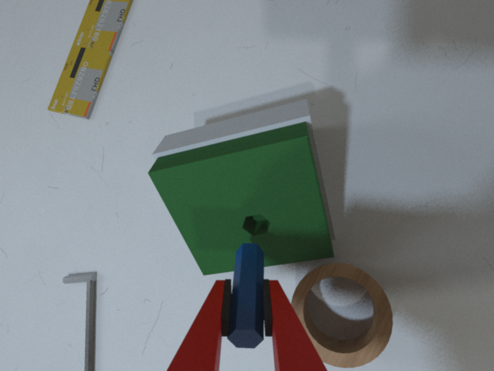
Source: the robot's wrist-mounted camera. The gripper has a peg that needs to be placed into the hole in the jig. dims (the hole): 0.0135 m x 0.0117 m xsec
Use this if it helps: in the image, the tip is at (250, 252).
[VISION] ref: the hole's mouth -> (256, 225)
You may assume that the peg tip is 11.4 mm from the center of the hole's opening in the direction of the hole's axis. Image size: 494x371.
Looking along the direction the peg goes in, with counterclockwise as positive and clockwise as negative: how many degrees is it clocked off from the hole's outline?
-16°

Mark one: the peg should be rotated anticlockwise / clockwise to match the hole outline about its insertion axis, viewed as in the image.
anticlockwise

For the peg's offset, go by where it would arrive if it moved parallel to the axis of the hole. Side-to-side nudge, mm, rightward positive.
1.8 mm

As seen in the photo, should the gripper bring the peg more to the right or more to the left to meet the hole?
It should bring it more to the right.

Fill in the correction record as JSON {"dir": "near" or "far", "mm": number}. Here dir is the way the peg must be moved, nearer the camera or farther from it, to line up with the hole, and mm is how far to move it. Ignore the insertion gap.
{"dir": "near", "mm": 5.5}

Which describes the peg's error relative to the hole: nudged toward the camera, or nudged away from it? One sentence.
It's nudged away from the camera.

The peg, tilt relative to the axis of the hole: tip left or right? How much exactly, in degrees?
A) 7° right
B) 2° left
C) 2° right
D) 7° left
B

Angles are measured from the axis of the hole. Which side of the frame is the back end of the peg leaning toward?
Right

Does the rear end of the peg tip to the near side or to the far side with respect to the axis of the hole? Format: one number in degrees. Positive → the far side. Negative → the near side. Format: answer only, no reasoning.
-1

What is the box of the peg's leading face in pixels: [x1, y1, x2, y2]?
[236, 243, 263, 261]

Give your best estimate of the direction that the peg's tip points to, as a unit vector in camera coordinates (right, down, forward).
[0.05, -0.54, 0.84]

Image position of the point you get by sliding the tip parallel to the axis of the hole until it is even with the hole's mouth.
(252, 234)

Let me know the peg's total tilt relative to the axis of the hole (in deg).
3
